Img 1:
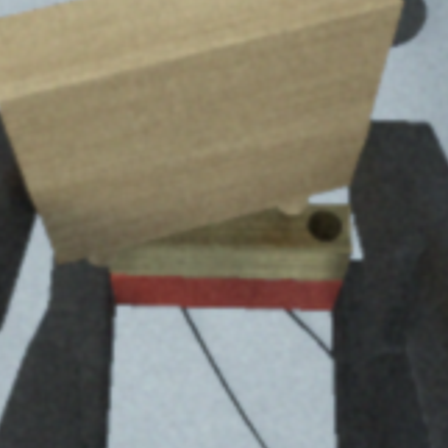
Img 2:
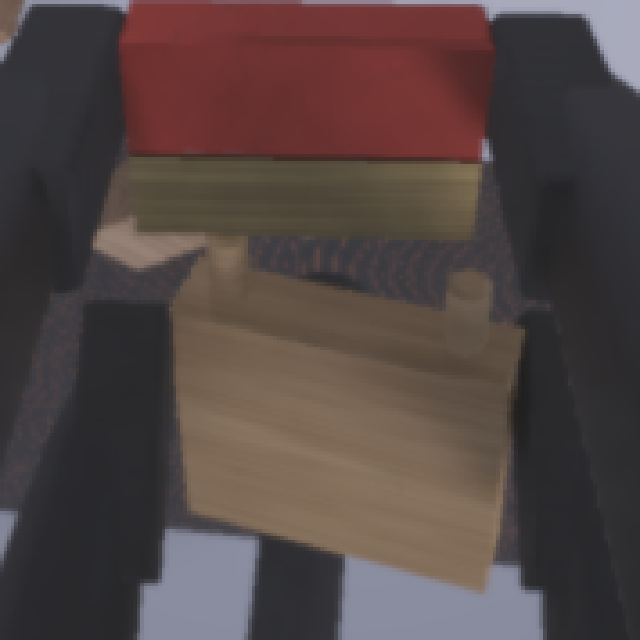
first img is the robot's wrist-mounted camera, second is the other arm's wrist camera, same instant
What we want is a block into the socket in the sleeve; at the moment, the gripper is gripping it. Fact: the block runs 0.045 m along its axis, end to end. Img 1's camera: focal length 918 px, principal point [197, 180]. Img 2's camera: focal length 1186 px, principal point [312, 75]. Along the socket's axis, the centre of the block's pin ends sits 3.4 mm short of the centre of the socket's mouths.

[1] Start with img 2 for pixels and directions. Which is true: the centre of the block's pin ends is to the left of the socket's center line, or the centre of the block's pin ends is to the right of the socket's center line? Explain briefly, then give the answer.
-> Leading end at [344, 254], socket at [304, 214]
Gap along the axis ≈ 3.4 mm
Pushed straight in, it lands at [345, 230]
Its miss has a component of 42.2 px to the right
Scale that way ≈ 9.73 px/mm
Offset = 42.2 / 9.73 = 4.3 mm
Answer: Right
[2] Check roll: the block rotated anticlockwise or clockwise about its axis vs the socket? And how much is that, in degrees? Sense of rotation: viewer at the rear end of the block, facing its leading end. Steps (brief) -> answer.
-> Across its leading end, its midline runs from [207, 225] to [491, 285]
Matched to the socket, that would run from [196, 255] to [493, 254]
So it's rolled about 17° anticlockwise
Answer: 17 degrees anticlockwise
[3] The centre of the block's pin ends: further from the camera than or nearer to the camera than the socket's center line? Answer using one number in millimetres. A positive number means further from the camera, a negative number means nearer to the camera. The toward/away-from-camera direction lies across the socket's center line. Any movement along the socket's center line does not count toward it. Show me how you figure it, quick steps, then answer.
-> Img 2: leading end at [344, 254], socket at [304, 214]
Img 1: leading end at [198, 226], socket at [229, 223]
Let g be the gap along the axis, d the offset away from img 2's camera, and s the offset to the right in img 2
s ≈ 4.3 mm
In img 2 it looks 4.1 mm out along the axis: 0.76 g - 0.65 d + 0.02 s = 4.1
In img 1 it looks -0.8 mm out along the axis: 0.44 g + 0.89 d - 0.09 s = -0.8
Solving: g = 3.4 mm, d = -2.2 mm
Answer: -2.2
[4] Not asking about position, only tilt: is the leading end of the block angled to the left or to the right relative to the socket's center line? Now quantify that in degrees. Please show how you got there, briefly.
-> Leading end at [344, 254]
30 mm back along its center line: [343, 442]
If it were straight, that would be at [336, 442]
The difference has a component of 7.1 px to the right
At about 8.49 px/mm, that's 7.1 / 8.49 = 0.8 mm
Its rear end leans asin(0.8 / 30) = 2° that way, so its leading end points to the left
Answer: 2 degrees left
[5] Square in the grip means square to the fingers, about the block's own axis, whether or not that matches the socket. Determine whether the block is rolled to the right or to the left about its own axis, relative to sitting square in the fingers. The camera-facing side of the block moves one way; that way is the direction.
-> Left
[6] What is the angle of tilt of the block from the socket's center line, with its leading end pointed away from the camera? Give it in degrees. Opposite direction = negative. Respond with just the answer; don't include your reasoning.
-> 0
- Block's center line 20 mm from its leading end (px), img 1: [196, 151]
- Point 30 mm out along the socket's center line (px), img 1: [241, 104]
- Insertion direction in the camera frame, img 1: [-0.01, 0.48, 0.88]
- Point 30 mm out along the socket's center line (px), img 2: [300, 407]
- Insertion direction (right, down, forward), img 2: [0.02, -0.83, -0.56]
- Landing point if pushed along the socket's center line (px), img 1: [198, 237]
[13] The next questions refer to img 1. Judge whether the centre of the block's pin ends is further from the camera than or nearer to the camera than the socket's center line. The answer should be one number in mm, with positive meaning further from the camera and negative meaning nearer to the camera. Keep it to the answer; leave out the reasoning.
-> -2.4
